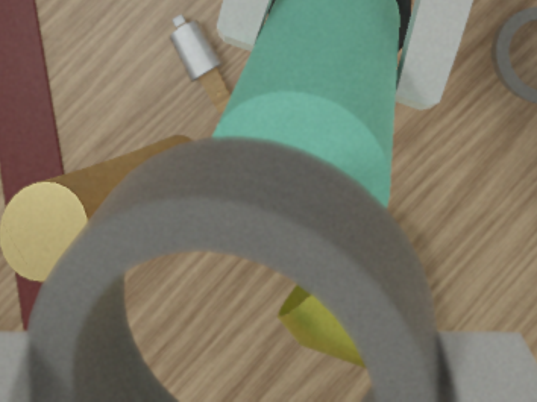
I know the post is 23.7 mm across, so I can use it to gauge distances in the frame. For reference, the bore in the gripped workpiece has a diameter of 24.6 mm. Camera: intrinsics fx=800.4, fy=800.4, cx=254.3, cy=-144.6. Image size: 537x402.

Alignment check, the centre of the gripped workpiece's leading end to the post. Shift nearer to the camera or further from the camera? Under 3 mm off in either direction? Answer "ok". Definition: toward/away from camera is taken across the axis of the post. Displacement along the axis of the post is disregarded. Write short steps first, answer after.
Leading end at (250, 310), post at (293, 186)
Gap along the axis ≈ 26.8 mm
Pushed straight on, it lands at (294, 148)
Its miss has a component of 36.6 px nearer to the camera
Scale that way ≈ 7.13 px/mm
Offset = 36.6 / 7.13 = 5.1 mm
Answer: further
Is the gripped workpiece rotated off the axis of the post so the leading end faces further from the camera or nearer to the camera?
further
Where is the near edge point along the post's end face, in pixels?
(311, 118)
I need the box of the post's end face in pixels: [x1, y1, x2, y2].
[217, 114, 372, 256]
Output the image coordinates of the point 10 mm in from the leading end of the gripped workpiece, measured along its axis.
(222, 391)
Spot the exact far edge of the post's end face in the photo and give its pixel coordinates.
(276, 252)
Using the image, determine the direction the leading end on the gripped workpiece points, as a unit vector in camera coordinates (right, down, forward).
[0.22, -0.09, 0.97]
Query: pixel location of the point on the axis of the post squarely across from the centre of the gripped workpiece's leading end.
(250, 359)
